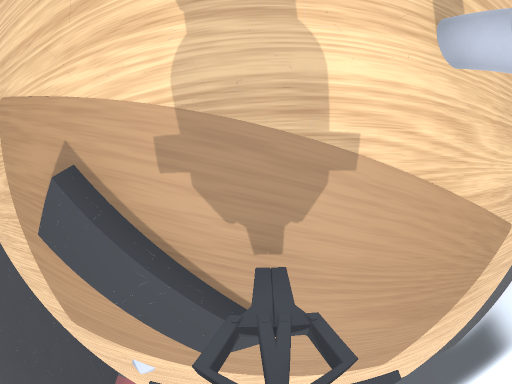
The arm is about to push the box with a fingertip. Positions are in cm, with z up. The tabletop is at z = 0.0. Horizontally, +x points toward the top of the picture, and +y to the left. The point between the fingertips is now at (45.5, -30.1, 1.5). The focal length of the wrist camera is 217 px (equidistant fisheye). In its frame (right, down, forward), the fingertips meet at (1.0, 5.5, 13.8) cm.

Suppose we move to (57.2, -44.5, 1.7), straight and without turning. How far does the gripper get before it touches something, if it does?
All the way
